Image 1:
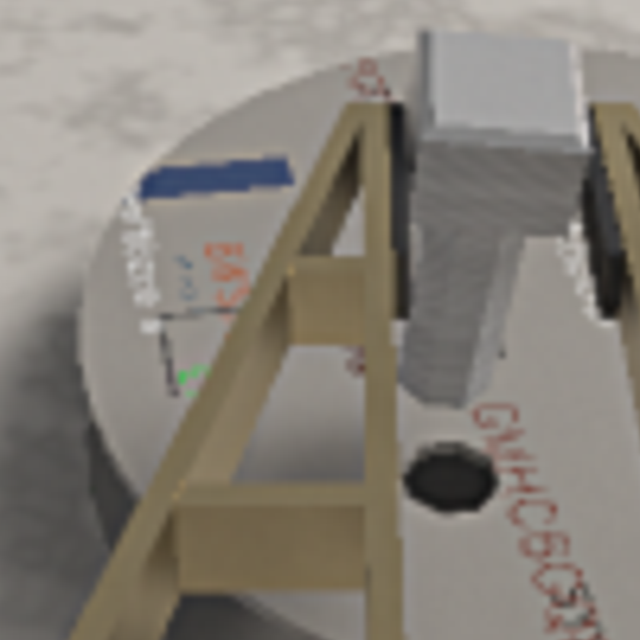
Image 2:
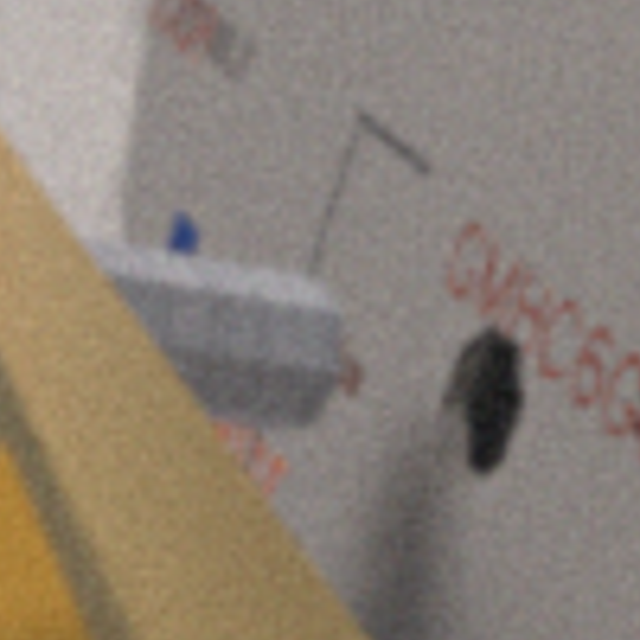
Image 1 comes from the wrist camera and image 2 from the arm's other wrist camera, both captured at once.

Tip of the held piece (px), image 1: x=441, y=369
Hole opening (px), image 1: x=449, y=477
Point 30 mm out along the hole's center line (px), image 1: x=473, y=234
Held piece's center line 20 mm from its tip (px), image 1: x=472, y=225
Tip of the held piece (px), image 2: x=298, y=356
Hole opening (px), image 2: x=481, y=405
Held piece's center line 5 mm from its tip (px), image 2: x=228, y=344
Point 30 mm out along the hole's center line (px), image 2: x=12, y=321
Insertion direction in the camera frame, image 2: [0.97, 0.17, 0.20]
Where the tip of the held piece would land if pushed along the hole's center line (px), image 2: x=450, y=383
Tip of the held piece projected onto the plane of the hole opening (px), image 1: x=435, y=446

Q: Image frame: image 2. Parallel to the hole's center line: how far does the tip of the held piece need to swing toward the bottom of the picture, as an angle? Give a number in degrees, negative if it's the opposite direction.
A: 1

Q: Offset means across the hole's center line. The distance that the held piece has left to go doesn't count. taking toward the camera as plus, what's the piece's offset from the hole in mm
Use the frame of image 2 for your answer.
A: -4.2 mm

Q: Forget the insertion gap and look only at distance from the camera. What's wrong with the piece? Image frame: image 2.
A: Too far from the camera.

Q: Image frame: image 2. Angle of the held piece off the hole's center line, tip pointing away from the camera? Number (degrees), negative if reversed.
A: 9

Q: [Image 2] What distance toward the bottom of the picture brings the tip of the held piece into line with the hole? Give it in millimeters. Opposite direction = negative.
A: 1.0

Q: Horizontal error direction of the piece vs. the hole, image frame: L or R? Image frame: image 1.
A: L

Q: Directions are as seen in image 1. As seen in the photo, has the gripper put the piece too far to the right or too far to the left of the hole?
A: It has put it too far to the left.
